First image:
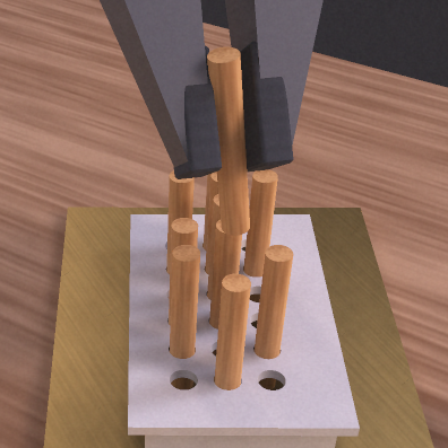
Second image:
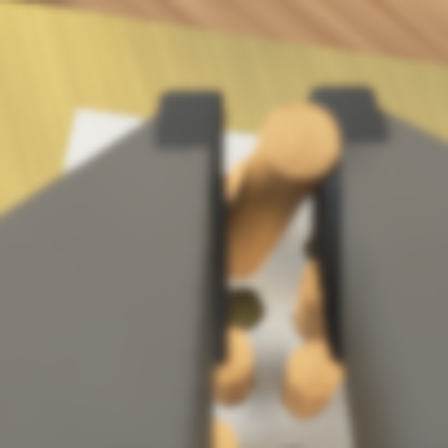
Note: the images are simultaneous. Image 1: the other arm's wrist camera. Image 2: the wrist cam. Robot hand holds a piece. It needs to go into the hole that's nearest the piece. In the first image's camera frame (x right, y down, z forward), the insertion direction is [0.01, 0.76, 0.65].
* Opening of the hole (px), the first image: (224,349)
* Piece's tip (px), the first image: (235,226)
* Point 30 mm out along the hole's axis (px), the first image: (233,240)
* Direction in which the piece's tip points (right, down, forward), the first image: [0.13, 0.73, 0.67]
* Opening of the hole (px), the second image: (241,308)
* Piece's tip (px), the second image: (238,252)
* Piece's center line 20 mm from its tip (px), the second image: (266,200)
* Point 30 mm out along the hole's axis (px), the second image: (239,259)
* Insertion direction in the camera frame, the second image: [0.00, 0.31, 0.95]
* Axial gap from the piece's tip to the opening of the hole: 0.0335 m
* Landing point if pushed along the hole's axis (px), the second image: (241,308)
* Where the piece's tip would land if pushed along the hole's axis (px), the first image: (225,349)
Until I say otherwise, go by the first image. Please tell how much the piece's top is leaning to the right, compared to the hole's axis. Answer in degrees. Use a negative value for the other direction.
-6.9
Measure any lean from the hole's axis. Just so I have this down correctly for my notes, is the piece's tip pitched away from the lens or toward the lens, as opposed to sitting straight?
Away
